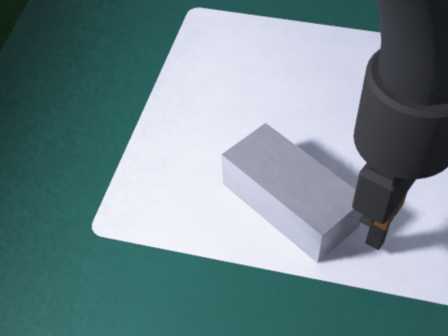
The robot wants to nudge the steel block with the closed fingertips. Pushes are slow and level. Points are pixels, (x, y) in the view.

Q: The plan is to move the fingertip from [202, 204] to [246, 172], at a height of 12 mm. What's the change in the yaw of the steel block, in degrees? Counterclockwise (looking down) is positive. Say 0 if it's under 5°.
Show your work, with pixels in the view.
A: In the view, it goes mostly right.
The center of mass is at [290, 190]. Projected to the push's height, it's at [290, 197].
The push's line passes above the center of mass.
Pushing right, above the center of mass, turns it clockwise.
Answer: -20
